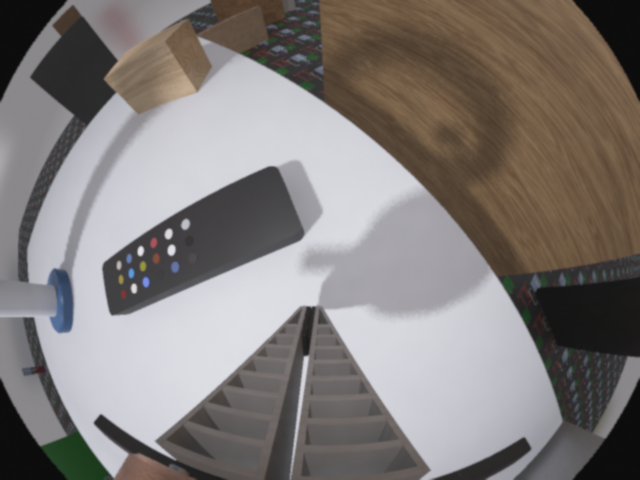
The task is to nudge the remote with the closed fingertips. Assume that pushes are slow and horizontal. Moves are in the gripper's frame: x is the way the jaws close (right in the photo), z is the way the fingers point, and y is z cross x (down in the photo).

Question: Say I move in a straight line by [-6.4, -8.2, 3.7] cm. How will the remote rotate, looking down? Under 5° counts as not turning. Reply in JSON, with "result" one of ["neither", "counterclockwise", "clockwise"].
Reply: {"result": "counterclockwise"}

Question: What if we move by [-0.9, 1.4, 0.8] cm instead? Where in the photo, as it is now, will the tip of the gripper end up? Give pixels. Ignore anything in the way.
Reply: [299, 327]

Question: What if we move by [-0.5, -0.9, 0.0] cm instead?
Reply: [302, 301]
